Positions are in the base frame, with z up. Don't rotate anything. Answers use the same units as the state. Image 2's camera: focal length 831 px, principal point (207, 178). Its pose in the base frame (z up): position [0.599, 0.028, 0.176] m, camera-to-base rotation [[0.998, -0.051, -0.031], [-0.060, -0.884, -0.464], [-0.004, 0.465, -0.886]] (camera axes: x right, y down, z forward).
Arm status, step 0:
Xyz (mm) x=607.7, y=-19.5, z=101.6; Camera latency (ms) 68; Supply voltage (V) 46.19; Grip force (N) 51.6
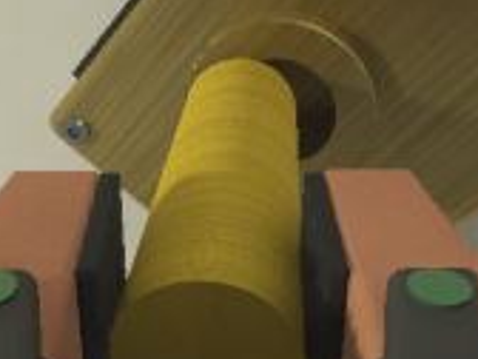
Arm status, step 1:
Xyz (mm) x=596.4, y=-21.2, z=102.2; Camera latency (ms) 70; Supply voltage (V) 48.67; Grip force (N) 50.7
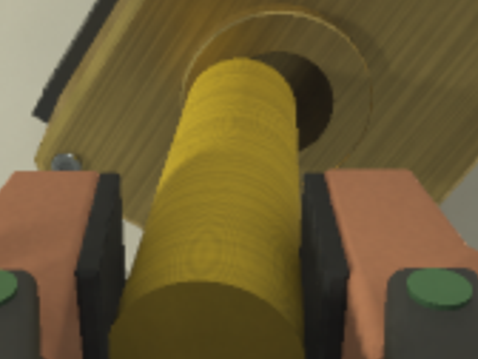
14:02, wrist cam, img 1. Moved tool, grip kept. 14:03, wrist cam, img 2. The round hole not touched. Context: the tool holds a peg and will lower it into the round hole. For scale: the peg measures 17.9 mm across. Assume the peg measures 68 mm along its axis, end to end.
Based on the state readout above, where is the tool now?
x=596.4, y=-21.2, z=102.2
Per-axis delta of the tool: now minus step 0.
x=-11.3, y=-1.7, z=0.6
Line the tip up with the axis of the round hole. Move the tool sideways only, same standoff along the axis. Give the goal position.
x=602.4, y=-21.3, z=102.2
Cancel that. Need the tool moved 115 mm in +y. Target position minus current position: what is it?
x=0.0, y=115.0, z=0.0
